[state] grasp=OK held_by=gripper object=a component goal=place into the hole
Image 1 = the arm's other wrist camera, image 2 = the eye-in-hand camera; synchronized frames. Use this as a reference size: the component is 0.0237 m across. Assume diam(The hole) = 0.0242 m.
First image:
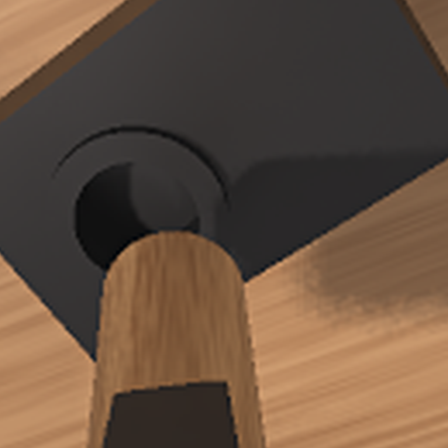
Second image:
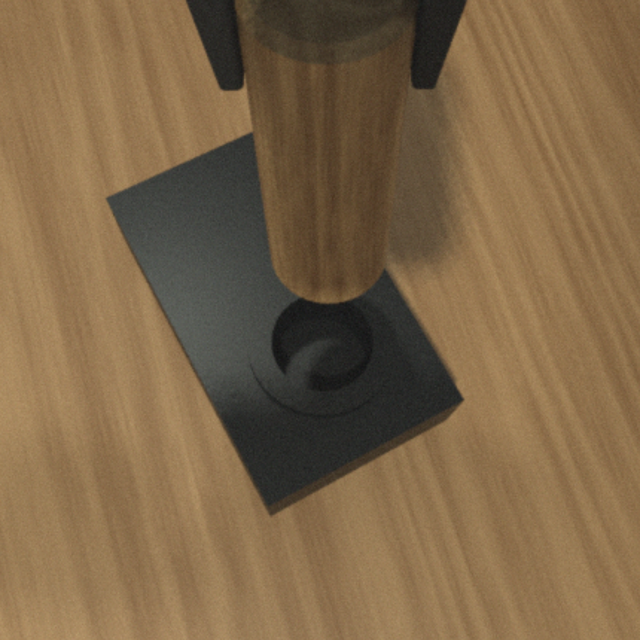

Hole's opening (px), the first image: (136, 223)
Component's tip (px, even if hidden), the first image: (173, 295)
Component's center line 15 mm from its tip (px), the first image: (174, 335)
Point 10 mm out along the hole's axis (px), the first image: (130, 247)
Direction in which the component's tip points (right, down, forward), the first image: [0.01, -0.58, 0.82]
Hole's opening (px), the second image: (322, 341)
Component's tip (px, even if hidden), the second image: (328, 254)
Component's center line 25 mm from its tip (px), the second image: (328, 186)
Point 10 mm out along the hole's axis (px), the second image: (324, 328)
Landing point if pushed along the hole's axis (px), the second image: (322, 303)
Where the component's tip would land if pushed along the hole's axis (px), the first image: (185, 219)
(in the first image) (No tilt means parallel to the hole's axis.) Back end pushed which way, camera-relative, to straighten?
Away from the camera.
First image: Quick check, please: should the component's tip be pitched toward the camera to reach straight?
Yes
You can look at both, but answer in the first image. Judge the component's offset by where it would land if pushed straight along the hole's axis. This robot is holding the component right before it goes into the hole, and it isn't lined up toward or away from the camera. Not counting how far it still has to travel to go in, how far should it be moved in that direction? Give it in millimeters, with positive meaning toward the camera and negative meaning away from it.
-3.0 mm
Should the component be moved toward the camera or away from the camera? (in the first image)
away from the camera
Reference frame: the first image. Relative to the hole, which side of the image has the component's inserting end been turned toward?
Left
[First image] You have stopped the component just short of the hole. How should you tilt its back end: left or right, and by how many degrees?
Left, 4°
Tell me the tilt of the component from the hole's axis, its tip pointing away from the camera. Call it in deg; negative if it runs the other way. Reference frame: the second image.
-5
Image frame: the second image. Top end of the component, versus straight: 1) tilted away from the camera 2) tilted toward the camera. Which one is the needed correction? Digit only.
2
